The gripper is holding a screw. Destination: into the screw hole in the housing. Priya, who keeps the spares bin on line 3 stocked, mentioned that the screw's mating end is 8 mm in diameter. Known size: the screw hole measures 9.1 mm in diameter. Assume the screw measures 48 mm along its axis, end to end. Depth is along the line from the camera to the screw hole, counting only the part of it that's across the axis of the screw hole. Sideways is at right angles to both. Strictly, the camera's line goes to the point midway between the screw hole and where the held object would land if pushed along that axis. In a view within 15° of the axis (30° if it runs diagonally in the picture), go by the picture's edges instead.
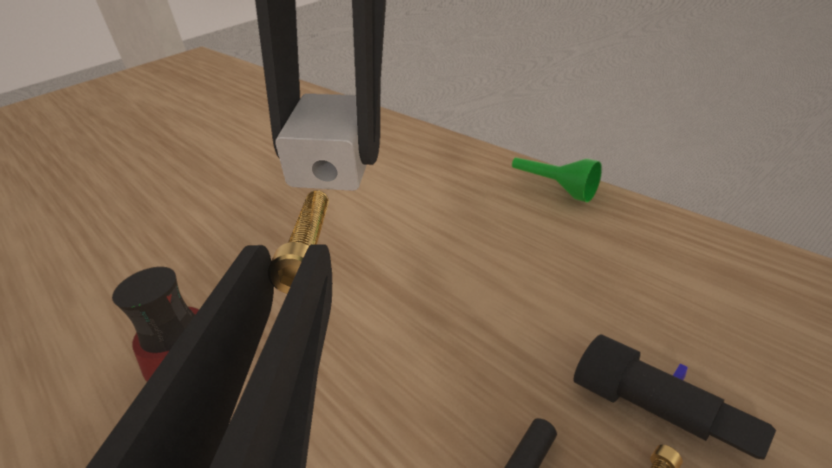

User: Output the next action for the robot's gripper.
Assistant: Tilt the screw's tail end 18° to the far side, pivoting on its leading end. Shift the screw 1.7 mm left and 4.6 mm to the near side. Then push it straight in.
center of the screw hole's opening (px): (324, 171)
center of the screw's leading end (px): (317, 200)
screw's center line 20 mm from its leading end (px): (308, 227)
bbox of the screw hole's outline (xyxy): [311, 160, 337, 181]
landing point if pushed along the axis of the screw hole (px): (325, 182)
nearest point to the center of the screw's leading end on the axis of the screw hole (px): (316, 189)
